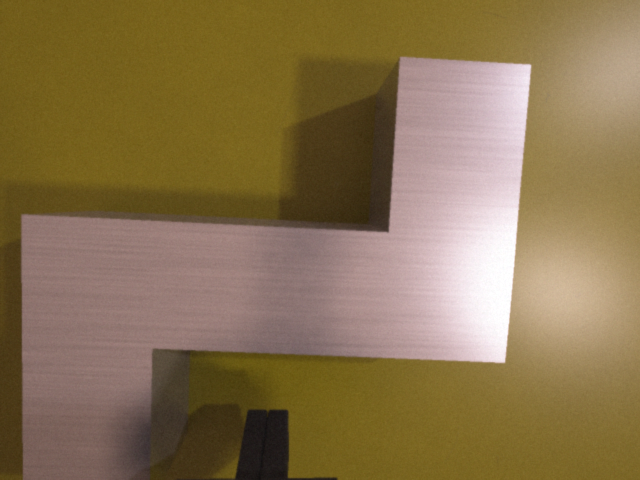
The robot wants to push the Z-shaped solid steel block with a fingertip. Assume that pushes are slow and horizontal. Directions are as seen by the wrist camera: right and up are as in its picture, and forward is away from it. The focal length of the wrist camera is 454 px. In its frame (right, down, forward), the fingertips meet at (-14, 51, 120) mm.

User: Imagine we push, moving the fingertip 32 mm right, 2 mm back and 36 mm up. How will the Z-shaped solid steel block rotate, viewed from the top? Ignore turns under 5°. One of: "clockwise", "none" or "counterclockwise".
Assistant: counterclockwise

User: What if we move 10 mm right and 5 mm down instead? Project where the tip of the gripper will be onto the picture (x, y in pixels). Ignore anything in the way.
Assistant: (308, 451)
